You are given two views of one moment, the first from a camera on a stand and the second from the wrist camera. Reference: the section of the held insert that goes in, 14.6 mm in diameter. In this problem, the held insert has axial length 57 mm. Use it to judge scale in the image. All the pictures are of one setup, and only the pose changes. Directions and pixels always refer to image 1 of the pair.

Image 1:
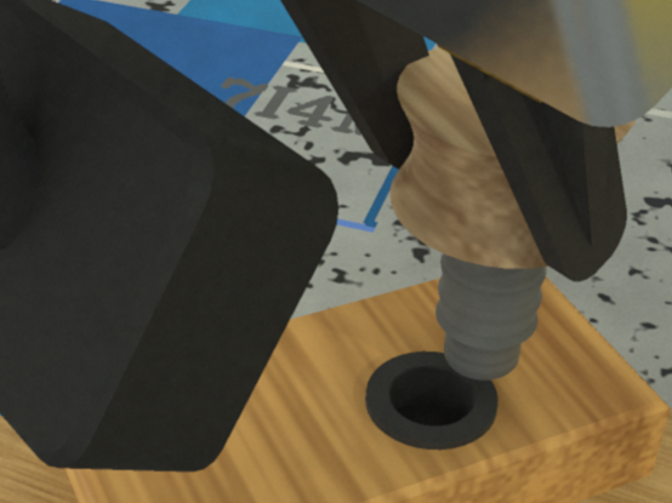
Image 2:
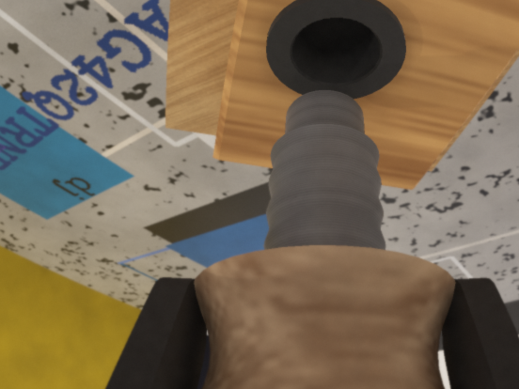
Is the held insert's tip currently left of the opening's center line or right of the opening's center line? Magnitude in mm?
Right, 8.4 mm
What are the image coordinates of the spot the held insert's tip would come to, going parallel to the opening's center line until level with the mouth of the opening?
(478,377)
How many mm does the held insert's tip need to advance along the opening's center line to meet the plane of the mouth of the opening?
5.8 mm

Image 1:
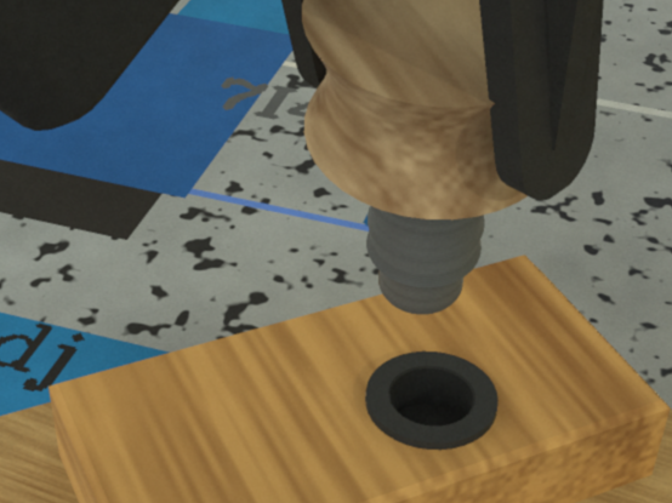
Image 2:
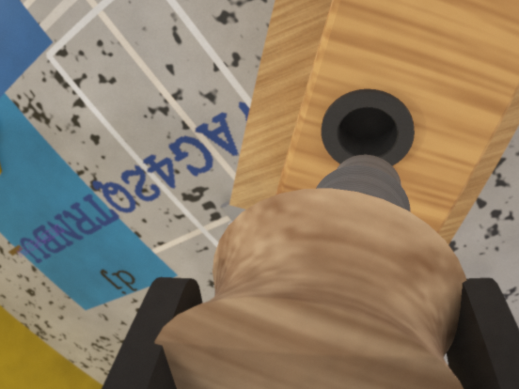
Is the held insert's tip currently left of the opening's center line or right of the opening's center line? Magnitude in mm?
Left, 4.1 mm
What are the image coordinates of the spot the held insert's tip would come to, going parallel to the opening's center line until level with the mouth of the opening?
(408,411)
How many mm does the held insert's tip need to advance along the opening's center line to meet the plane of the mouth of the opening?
30.8 mm

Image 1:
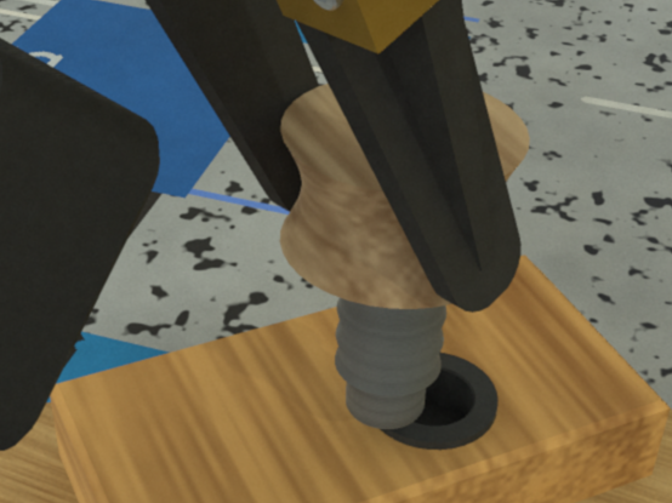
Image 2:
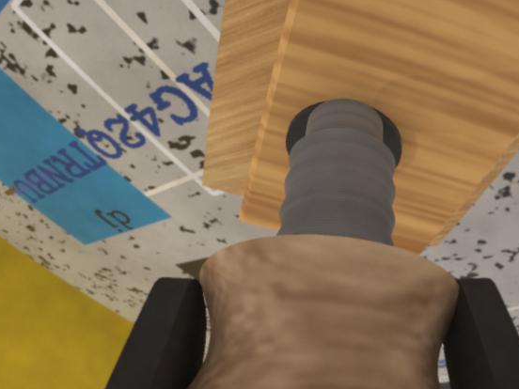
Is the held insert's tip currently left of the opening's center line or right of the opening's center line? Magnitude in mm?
Left, 8.7 mm
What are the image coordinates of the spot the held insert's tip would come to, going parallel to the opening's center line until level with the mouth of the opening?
(383,421)
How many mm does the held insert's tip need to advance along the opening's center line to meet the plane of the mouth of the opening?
4.4 mm

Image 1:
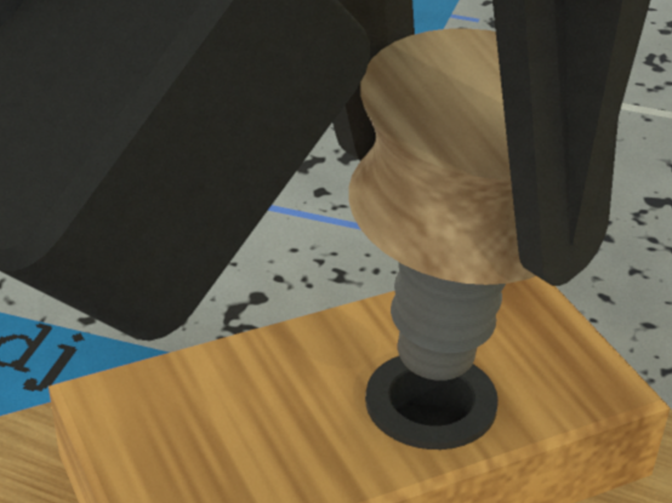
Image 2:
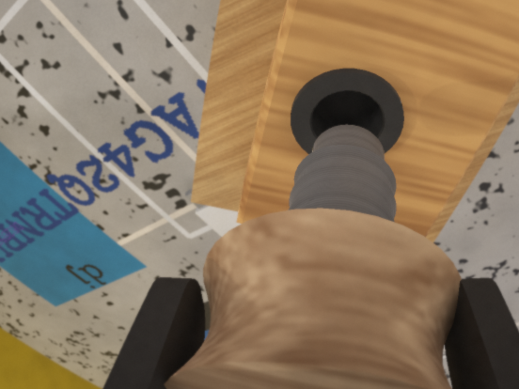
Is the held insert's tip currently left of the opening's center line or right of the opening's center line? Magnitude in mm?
Left, 0.1 mm
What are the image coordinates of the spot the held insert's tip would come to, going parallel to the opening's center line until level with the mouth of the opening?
(431,397)
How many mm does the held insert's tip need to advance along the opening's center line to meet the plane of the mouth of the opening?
11.5 mm

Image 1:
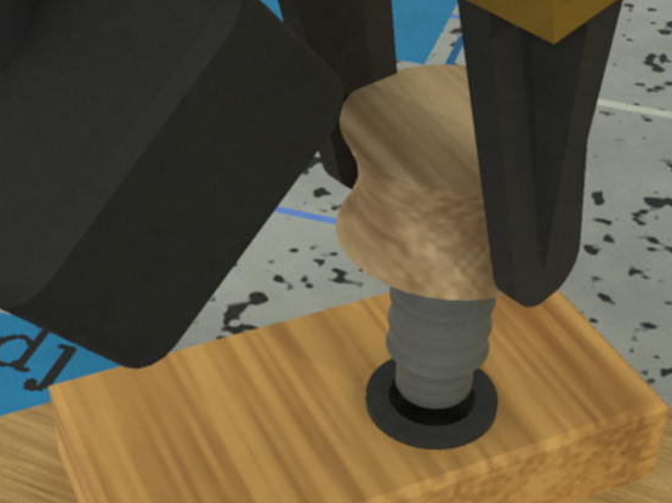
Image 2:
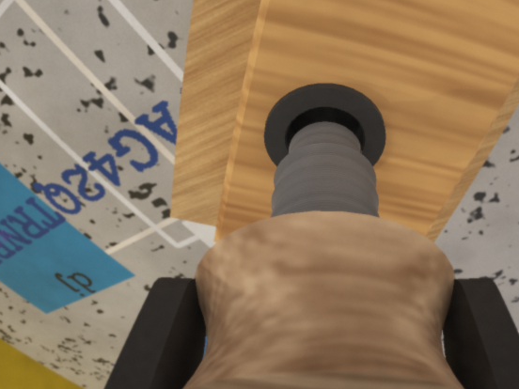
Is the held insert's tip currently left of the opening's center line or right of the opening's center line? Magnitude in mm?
0.0 mm
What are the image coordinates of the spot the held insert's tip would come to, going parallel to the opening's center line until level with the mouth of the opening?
(432,395)
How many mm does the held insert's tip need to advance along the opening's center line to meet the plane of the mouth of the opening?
3.1 mm

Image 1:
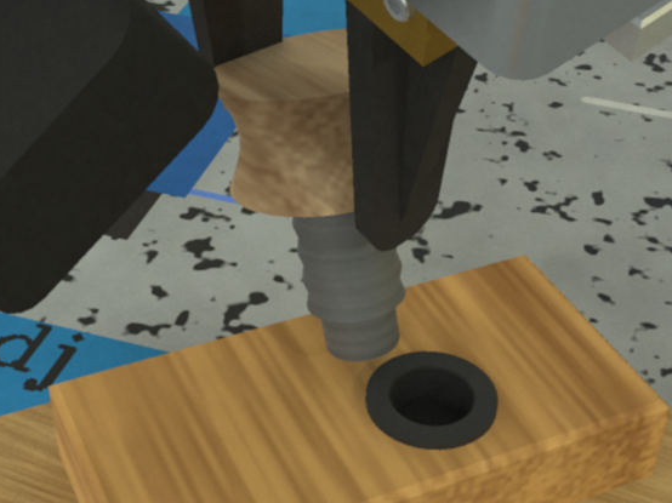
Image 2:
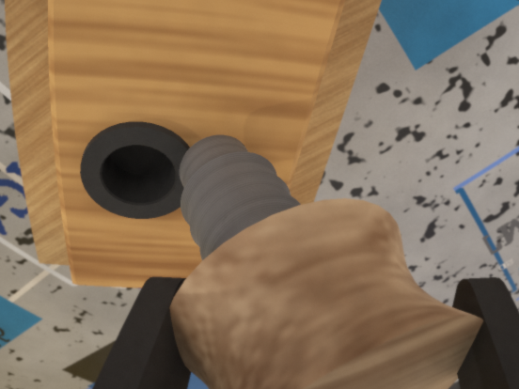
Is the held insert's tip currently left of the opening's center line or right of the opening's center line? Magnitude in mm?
Left, 14.1 mm
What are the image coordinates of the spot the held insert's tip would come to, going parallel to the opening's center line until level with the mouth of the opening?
(362,357)
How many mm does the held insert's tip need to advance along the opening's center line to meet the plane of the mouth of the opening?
3.7 mm
